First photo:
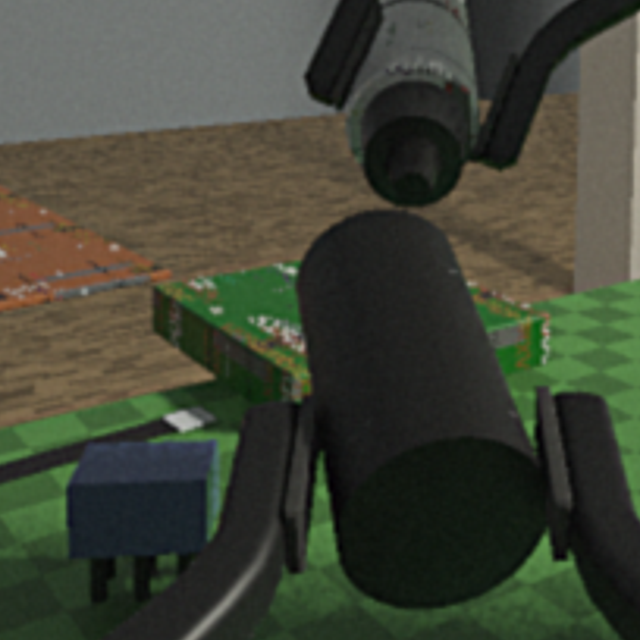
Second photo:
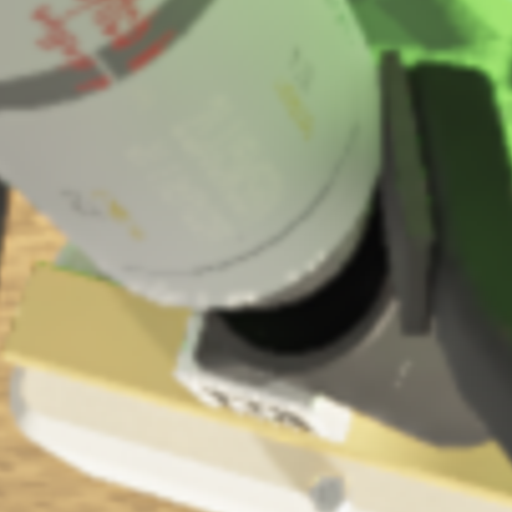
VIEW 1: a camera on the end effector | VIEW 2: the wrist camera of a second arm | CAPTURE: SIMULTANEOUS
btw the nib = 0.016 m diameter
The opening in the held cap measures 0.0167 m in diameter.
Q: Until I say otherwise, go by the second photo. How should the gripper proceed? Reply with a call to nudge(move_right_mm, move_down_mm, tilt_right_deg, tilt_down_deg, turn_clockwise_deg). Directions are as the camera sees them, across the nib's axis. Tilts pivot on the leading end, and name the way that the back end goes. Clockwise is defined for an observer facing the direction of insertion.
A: nudge(3.2, 3.8, -11, 1, 0)
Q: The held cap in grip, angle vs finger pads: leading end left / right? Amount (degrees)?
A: Left, 10°
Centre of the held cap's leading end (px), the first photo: (377, 278)
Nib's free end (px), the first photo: (412, 188)
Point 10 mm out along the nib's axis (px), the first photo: (412, 221)
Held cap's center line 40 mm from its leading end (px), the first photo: (445, 525)
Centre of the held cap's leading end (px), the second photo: (297, 245)
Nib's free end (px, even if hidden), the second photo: (288, 226)
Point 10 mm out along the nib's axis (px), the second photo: (314, 262)
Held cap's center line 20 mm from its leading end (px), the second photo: (384, 296)
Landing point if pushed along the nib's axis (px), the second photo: (245, 173)
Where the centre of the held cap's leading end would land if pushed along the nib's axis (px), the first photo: (382, 207)
